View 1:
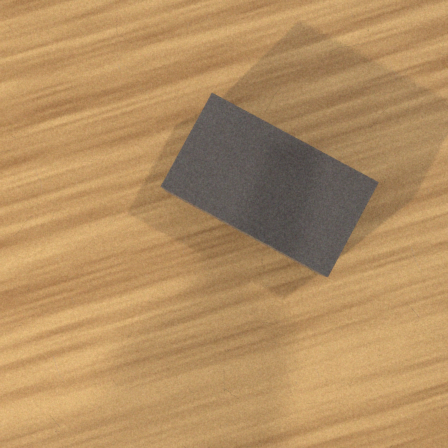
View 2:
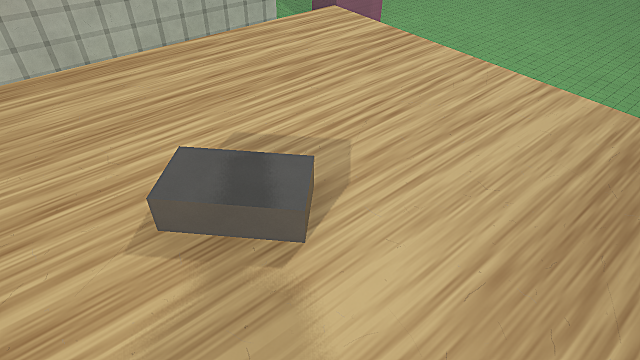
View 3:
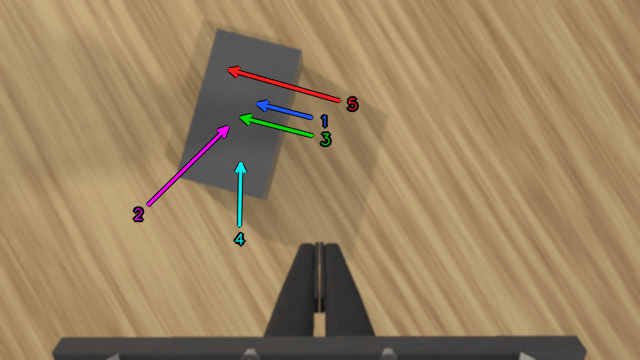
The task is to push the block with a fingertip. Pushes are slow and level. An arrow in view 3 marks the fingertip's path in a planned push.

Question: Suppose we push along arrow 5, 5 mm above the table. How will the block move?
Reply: It slides, and turns counterclockwise by about 45° (seen from above).
